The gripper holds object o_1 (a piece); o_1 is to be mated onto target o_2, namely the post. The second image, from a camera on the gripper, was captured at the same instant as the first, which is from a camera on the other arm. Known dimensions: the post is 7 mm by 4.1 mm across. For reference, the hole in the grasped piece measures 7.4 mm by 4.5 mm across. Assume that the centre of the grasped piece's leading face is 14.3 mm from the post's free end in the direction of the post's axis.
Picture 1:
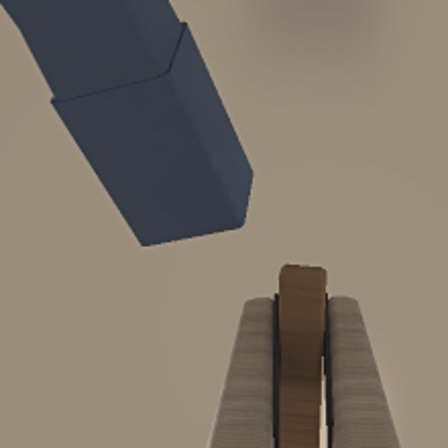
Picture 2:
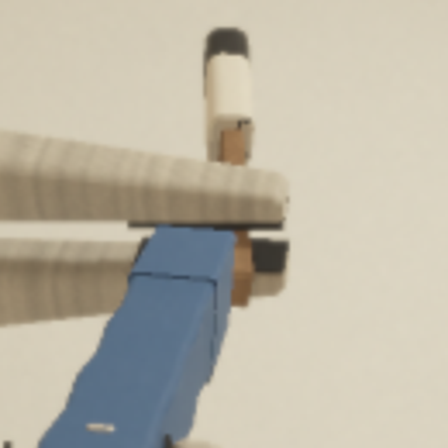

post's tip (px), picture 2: (238, 292)
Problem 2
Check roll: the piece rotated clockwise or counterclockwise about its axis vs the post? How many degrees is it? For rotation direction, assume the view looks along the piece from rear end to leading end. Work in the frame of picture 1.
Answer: counterclockwise, 2.6°
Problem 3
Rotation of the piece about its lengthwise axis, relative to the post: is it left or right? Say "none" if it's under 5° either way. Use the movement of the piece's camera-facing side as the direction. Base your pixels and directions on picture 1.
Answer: none
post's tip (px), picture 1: (302, 270)
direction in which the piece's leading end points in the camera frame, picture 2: [0.17, -0.47, 0.87]
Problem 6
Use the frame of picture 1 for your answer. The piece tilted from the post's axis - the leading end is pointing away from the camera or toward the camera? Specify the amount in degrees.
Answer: away, 6.1°
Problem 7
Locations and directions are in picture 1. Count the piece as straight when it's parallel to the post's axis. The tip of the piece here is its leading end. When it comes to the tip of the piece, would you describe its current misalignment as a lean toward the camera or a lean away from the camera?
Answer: Away
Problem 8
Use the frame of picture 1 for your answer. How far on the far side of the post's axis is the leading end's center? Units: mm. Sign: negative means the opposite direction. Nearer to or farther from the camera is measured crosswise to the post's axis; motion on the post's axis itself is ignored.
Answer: -5.6
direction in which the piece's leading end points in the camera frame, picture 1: [0.28, 0.64, 0.71]
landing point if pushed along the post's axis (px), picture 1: (206, 295)
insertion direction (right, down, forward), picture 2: [0.02, -0.72, 0.69]
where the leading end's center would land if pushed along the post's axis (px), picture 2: (191, 221)
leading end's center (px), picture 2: (192, 277)
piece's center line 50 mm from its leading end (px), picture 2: (131, 417)
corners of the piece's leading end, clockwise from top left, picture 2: (155, 224), (236, 231), (229, 328), (151, 321)
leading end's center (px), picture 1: (199, 209)
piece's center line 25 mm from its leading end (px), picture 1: (105, 34)
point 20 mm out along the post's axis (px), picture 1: (304, 148)
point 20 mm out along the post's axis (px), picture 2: (242, 374)
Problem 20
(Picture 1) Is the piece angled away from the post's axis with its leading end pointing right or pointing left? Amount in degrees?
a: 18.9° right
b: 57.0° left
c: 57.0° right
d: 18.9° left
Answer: a
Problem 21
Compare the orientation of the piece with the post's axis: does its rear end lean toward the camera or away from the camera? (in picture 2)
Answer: toward
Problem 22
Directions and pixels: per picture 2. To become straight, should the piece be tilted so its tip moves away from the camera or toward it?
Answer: It should be tilted so its tip moves toward the camera.
